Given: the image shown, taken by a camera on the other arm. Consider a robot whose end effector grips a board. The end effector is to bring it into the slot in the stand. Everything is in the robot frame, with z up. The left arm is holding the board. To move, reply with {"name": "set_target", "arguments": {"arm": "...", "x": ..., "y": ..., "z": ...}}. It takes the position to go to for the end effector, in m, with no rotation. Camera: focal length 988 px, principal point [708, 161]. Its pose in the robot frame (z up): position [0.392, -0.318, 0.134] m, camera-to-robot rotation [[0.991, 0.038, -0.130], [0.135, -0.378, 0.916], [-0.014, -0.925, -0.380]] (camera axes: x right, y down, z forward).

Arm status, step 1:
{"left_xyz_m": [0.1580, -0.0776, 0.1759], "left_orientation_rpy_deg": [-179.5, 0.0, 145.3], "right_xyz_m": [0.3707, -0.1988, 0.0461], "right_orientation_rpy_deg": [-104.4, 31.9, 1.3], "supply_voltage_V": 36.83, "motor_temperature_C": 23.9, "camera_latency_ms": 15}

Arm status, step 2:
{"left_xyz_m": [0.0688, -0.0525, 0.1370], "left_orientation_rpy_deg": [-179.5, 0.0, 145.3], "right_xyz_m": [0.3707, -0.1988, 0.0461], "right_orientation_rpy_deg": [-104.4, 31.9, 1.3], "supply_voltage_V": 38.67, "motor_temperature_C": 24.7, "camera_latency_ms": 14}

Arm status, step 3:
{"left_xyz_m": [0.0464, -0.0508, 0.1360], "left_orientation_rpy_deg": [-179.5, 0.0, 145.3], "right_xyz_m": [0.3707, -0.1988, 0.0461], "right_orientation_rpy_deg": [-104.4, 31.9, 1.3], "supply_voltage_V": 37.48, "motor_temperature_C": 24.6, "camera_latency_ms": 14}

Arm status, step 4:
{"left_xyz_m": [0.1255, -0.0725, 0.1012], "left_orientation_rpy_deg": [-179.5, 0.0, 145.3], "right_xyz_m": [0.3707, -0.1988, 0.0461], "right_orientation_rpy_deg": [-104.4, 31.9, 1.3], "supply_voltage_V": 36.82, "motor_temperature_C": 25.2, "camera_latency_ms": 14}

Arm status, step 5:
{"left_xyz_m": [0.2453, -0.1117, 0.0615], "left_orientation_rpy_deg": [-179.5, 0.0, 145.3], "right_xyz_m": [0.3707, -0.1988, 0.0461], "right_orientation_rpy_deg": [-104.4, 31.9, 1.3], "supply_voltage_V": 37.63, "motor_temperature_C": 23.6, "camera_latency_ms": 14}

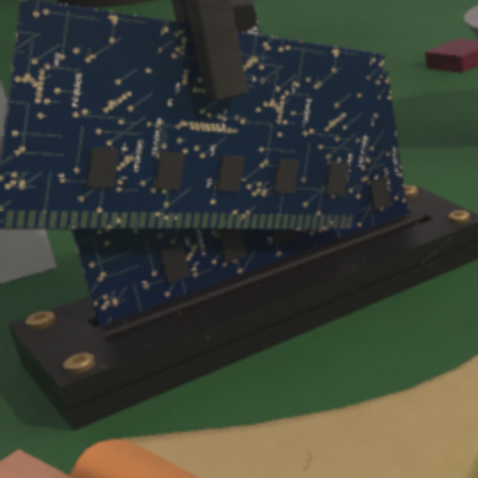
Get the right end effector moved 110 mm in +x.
{"name": "set_target", "arguments": {"arm": "right", "x": 0.4807, "y": -0.1988, "z": 0.0461}}
